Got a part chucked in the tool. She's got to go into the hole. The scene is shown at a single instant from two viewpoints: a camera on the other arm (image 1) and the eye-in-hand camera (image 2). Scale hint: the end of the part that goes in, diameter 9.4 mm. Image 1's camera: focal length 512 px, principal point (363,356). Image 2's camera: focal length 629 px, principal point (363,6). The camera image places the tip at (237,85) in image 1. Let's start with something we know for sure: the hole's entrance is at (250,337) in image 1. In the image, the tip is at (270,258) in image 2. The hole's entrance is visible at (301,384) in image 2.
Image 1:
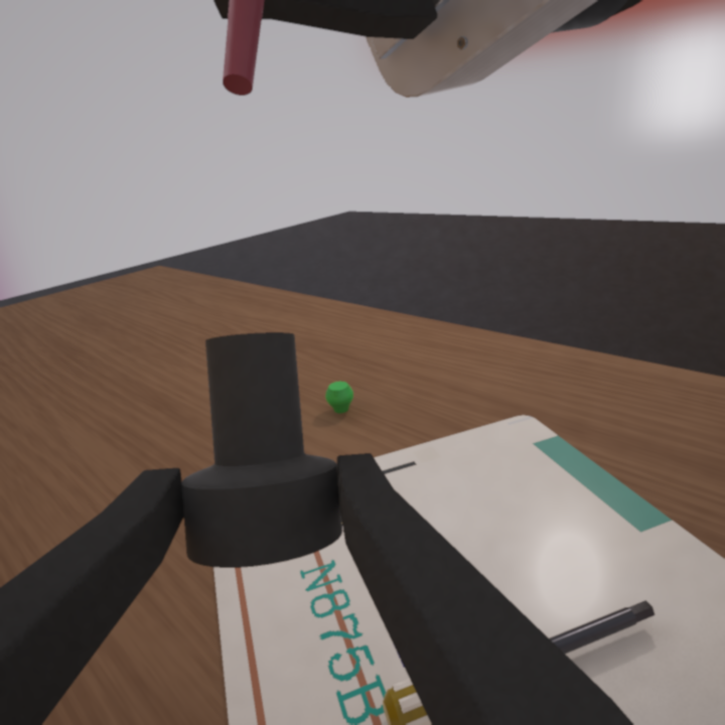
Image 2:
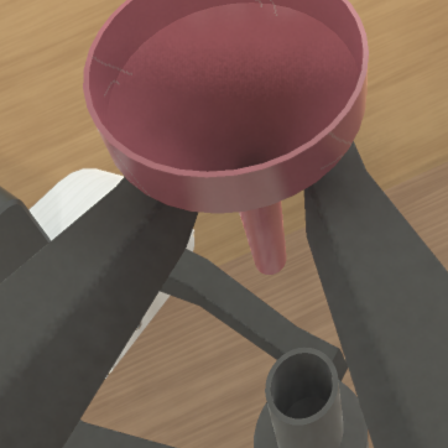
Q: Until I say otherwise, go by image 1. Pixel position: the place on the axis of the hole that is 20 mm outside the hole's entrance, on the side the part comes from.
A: (244,258)

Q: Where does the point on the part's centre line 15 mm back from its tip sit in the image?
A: (243,34)

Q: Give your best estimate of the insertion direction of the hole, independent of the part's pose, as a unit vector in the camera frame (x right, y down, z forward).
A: [0.09, 0.99, -0.04]

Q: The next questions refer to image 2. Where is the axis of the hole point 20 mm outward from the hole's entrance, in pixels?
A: (295,349)

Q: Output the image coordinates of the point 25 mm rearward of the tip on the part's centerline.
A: (260,209)

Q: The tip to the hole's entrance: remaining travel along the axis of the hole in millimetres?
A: 64.1 mm

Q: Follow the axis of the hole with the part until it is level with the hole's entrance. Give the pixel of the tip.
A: (295,389)

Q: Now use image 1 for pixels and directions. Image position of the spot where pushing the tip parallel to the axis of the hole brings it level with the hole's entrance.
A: (257,337)

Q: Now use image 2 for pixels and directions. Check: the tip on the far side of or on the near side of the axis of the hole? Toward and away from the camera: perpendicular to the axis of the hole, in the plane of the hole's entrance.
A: Near side

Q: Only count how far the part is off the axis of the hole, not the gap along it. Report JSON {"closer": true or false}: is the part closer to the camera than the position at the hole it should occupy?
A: {"closer": true}

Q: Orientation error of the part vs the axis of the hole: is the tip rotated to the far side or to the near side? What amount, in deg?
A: 12 deg to the far side

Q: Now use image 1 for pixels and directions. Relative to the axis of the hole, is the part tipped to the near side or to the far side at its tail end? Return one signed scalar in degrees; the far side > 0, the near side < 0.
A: 7

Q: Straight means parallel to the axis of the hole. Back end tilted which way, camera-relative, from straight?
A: Away from the camera.
